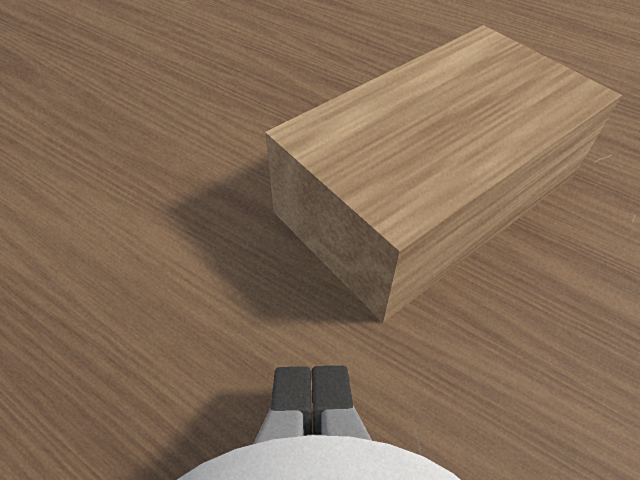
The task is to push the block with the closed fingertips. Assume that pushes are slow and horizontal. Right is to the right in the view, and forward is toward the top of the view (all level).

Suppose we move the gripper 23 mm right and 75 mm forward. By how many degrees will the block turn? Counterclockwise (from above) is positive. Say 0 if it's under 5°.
-10

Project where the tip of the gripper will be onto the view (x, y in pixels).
(376, 197)

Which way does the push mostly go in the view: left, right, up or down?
up

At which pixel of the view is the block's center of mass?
(439, 156)

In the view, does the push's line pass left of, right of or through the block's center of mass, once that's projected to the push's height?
Left of it

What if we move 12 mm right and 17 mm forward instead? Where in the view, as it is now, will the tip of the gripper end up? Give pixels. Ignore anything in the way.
(354, 342)

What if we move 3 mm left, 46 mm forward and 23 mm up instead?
(301, 217)
